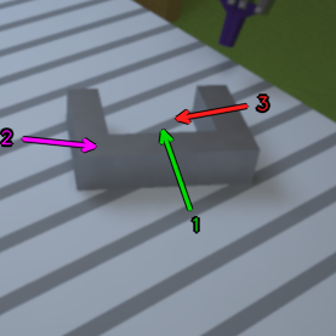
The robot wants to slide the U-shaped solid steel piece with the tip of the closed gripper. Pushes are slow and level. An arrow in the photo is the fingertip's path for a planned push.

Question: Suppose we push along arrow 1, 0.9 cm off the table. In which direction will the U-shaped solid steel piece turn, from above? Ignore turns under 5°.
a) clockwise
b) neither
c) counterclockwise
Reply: c
